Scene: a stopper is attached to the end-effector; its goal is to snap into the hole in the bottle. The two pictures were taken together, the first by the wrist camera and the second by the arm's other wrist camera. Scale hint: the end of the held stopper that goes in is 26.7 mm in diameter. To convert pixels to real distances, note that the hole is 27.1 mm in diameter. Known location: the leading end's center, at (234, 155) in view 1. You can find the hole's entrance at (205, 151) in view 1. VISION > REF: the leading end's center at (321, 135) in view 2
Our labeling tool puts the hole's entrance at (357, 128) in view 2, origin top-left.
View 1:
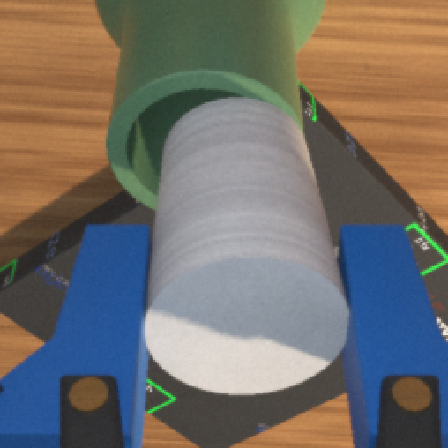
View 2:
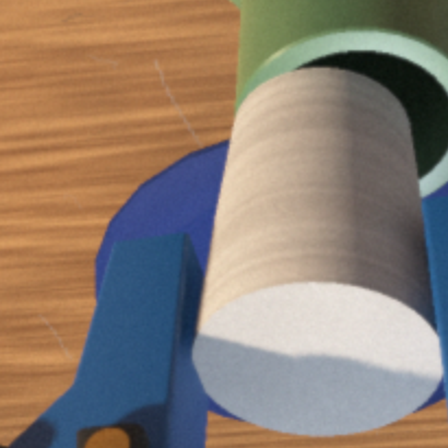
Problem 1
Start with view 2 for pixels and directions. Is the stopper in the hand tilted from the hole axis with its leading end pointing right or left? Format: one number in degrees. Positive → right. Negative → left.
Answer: 2

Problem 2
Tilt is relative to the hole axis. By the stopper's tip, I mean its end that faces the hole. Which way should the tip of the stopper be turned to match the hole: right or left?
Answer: Left

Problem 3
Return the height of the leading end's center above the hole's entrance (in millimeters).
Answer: 1

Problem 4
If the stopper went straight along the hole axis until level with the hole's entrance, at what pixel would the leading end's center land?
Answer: (321, 132)

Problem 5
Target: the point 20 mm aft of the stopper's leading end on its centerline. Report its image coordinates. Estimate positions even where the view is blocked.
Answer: (319, 246)

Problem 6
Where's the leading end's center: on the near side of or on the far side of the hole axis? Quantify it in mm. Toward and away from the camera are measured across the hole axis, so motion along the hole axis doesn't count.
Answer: 0 mm

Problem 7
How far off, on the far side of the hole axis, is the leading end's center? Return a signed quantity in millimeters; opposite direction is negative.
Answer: 0

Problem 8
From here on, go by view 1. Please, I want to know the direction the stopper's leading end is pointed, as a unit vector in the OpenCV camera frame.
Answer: [-0.04, -0.58, 0.82]

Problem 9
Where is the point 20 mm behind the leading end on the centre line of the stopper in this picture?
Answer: (241, 239)

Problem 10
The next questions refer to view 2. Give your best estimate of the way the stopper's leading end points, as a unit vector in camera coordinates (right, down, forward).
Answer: [0.03, -0.62, 0.78]

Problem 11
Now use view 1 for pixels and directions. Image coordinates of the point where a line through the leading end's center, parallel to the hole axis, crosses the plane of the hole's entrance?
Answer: (234, 152)

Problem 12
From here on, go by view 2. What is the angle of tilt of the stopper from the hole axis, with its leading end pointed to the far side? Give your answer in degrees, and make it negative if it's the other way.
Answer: -2

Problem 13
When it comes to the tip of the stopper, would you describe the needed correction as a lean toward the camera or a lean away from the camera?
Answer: Away

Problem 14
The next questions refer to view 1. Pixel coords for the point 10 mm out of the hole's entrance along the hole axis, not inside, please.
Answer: (204, 192)

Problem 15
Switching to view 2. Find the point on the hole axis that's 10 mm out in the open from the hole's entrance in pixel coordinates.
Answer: (361, 178)

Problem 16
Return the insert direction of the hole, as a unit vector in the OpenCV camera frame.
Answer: [0.00, -0.60, 0.80]

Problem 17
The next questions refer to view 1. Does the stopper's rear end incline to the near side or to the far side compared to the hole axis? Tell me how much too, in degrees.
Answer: 1° to the near side

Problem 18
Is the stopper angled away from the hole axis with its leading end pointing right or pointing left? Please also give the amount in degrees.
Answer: 2° left

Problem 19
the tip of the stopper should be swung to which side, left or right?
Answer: right

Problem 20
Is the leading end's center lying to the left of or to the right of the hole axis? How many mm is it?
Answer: 5 mm right
